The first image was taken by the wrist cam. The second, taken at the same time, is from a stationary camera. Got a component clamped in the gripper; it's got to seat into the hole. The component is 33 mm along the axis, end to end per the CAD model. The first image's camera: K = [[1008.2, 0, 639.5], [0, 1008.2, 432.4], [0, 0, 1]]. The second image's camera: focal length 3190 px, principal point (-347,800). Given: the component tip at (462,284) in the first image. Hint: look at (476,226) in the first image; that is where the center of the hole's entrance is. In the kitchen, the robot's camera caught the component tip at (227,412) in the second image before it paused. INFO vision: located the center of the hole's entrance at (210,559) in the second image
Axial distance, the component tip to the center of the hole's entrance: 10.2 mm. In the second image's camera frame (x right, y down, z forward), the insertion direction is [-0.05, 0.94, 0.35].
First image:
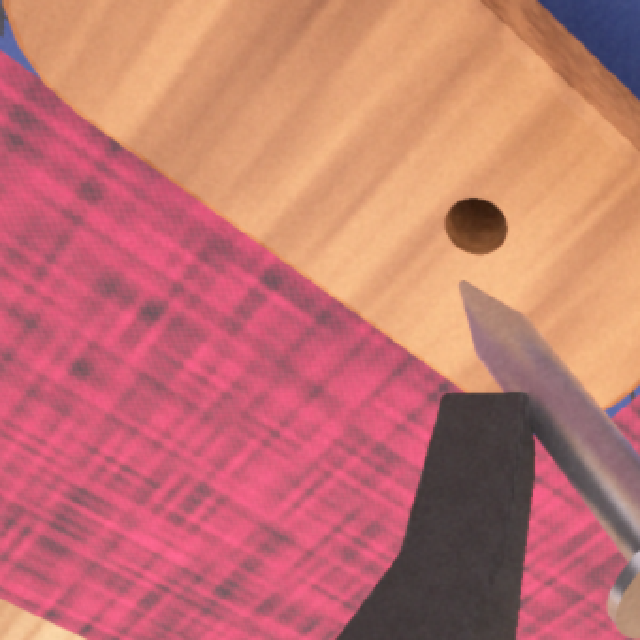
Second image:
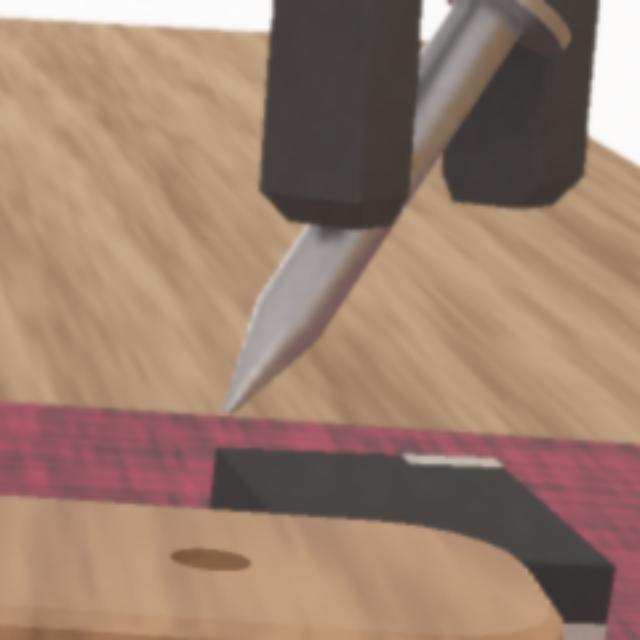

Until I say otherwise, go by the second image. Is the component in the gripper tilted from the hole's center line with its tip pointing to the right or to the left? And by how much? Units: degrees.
left, 27 degrees
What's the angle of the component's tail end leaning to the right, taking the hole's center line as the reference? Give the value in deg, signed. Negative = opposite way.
+27
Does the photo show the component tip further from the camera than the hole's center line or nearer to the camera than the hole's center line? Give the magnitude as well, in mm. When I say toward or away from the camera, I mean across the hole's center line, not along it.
further, 0.1 mm
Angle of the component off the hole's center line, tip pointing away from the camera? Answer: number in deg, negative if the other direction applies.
-20
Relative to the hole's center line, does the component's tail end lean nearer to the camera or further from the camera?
further
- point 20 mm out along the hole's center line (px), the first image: (445,354)
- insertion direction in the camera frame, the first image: [-0.02, -0.62, 0.78]
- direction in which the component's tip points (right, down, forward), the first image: [-0.53, -0.64, 0.55]
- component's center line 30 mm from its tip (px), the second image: (478,31)
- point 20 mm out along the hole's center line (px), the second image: (244,268)
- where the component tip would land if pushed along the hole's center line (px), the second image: (210,559)
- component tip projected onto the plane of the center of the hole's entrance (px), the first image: (476,225)
